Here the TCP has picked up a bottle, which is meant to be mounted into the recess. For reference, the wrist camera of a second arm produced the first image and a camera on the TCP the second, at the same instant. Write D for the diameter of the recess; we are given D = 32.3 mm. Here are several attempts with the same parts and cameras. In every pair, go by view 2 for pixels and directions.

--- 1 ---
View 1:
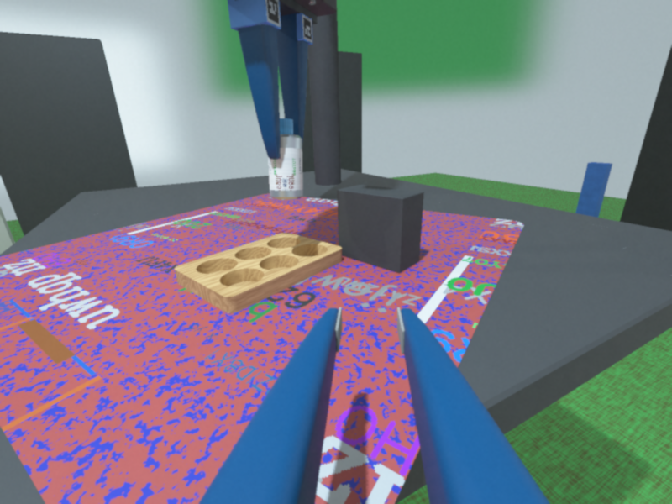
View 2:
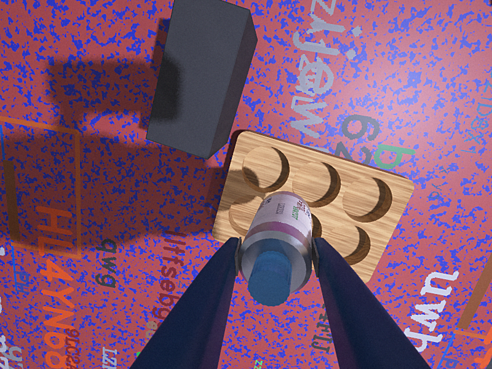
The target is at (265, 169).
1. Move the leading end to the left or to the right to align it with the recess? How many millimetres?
left, 11.4 mm
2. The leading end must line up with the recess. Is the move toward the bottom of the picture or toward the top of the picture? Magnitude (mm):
up, 12.3 mm
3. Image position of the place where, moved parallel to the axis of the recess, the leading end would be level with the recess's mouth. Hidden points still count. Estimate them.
(281, 187)
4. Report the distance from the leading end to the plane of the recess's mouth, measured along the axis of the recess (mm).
48.8 mm

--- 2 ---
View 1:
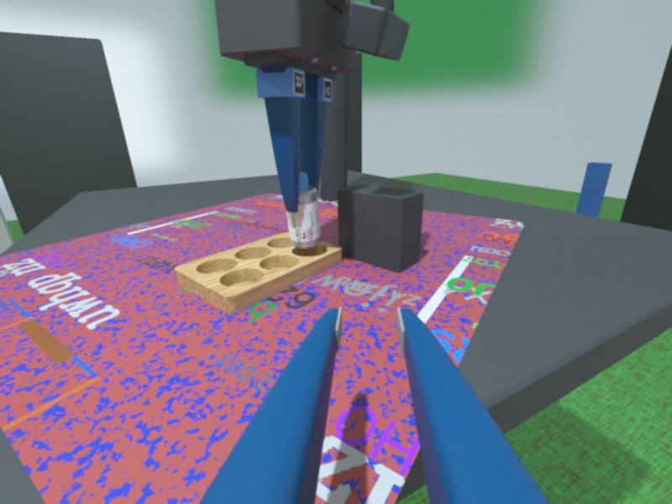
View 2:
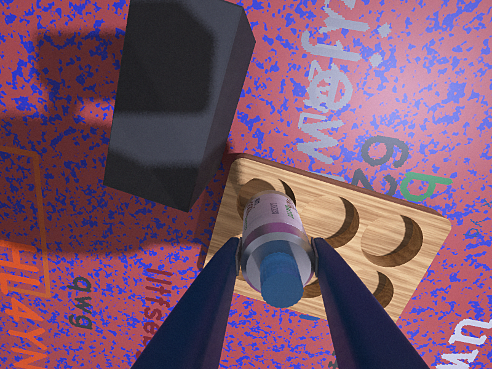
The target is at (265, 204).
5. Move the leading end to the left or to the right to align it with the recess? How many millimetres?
left, 2.3 mm
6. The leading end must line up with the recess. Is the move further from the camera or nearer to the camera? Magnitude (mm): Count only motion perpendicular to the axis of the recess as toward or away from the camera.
nearer, 1.9 mm
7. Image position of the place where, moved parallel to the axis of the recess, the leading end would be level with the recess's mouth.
(269, 208)
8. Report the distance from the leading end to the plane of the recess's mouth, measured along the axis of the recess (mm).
7.1 mm

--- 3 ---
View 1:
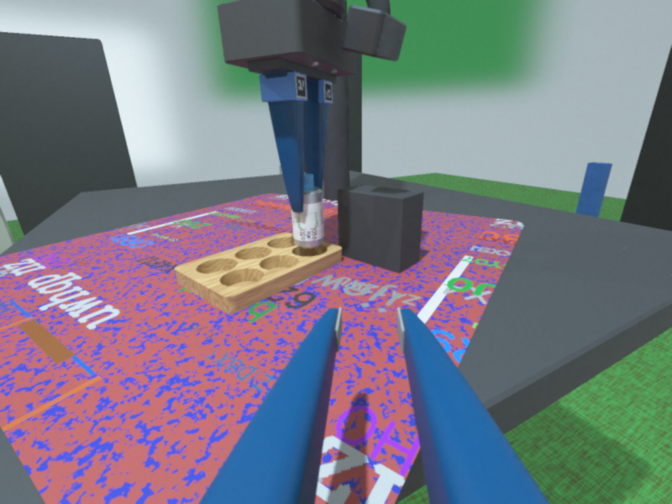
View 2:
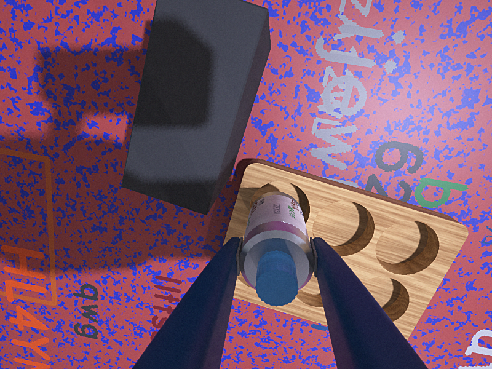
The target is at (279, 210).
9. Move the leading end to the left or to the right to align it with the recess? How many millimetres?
right, 2.1 mm
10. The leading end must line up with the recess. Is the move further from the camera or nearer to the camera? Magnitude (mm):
nearer, 0.9 mm
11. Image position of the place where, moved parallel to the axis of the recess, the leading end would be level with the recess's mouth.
(275, 211)
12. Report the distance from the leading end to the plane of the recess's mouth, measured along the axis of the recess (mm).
5.2 mm

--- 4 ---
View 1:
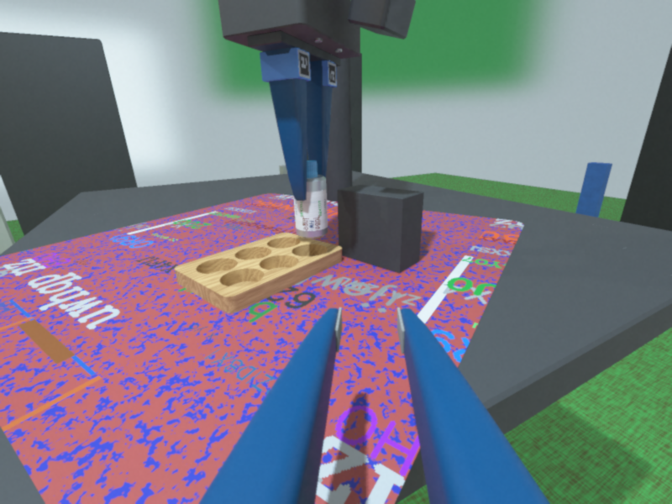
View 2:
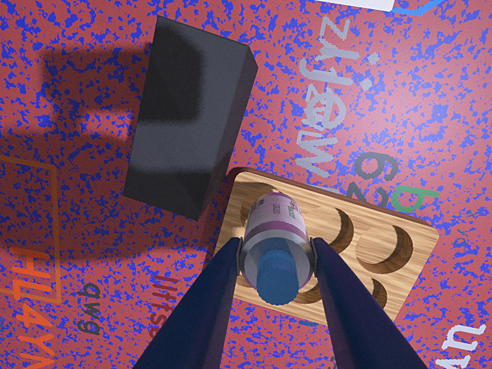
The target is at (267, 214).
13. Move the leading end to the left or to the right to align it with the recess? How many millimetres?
left, 4.2 mm
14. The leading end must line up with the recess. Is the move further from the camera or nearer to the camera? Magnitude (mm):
further, 6.2 mm
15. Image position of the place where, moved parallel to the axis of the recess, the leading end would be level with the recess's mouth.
(274, 205)
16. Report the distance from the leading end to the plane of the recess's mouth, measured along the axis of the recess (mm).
17.0 mm

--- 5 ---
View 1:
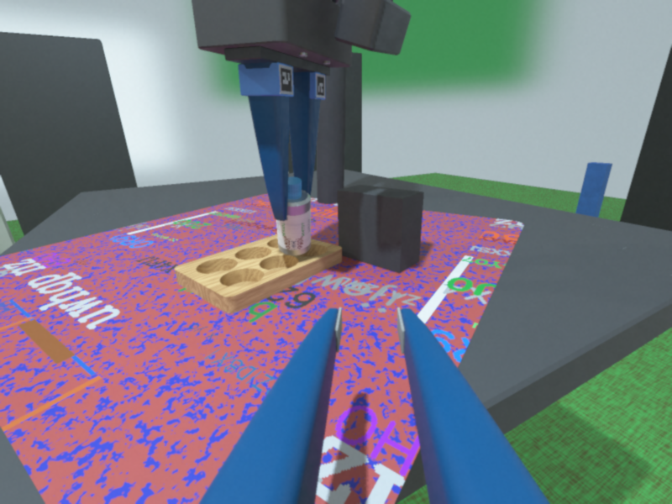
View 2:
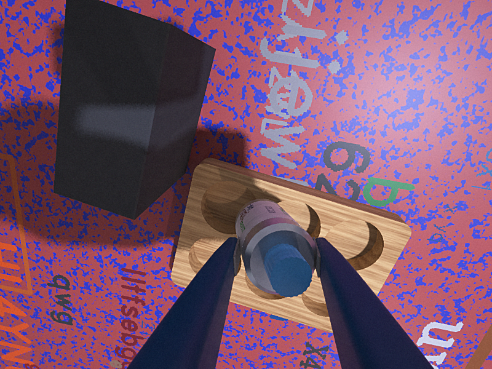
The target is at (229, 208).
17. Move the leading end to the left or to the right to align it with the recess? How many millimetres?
left, 18.3 mm
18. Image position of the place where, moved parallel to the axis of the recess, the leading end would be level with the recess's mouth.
(261, 216)
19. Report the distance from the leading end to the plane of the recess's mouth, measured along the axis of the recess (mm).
8.3 mm
